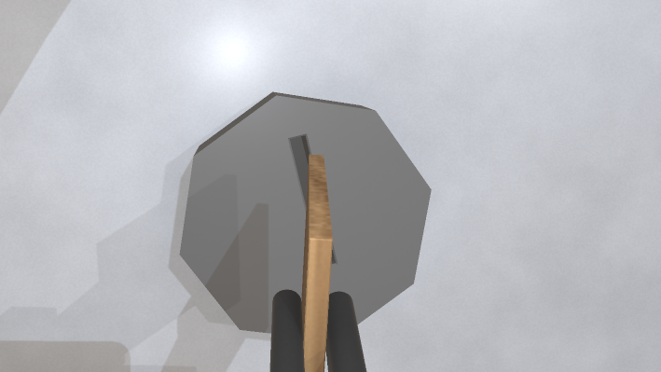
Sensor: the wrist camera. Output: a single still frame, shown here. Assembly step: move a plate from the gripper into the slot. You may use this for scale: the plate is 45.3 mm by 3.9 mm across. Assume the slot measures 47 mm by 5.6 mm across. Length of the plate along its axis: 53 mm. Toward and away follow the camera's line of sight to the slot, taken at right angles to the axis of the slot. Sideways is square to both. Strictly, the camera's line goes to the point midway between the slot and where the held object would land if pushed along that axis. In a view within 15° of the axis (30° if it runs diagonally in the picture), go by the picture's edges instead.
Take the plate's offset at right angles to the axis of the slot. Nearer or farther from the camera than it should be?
nearer

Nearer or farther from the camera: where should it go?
farther

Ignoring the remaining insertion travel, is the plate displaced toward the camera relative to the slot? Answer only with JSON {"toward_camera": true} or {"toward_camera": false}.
{"toward_camera": true}

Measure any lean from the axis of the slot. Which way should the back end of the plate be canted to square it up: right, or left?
It should be canted right.

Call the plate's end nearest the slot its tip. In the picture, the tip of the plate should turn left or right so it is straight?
left

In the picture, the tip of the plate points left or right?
right

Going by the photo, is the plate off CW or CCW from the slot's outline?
It's off 15.7° CW.

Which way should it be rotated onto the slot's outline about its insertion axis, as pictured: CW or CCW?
CCW

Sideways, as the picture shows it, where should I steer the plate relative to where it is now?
Further right

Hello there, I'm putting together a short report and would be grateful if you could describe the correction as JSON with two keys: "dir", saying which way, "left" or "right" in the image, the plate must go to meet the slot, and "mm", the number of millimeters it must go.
{"dir": "right", "mm": 4.4}

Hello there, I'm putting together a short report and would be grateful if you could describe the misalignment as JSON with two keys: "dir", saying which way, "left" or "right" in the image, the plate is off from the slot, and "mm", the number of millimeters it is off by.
{"dir": "left", "mm": 4.4}

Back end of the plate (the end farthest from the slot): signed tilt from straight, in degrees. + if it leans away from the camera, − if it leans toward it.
2.3°

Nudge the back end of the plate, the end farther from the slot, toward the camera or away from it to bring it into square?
Toward the camera

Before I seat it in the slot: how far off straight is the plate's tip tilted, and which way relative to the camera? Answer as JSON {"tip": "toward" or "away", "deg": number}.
{"tip": "toward", "deg": 2.3}
